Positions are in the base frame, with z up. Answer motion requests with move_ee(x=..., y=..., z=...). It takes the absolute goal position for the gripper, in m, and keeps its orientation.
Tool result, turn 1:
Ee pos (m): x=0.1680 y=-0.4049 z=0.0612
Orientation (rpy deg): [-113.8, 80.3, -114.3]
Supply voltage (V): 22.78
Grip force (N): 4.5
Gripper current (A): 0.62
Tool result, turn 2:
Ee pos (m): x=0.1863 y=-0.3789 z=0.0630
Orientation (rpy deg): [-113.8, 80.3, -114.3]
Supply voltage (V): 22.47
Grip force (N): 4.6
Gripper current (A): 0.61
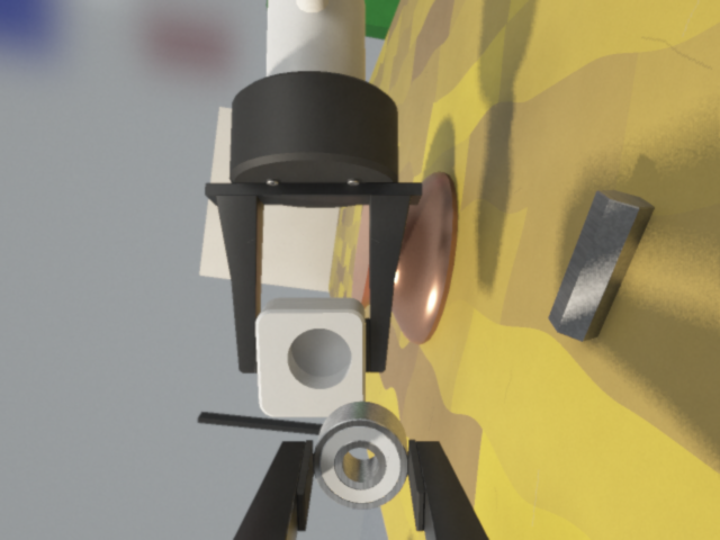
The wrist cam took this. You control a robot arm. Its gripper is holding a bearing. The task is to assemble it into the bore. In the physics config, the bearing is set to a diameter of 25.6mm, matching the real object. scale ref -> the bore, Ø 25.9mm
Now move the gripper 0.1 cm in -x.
move_ee(x=0.1853, y=-0.3789, z=0.0630)
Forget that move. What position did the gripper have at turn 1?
x=0.1680 y=-0.4049 z=0.0612
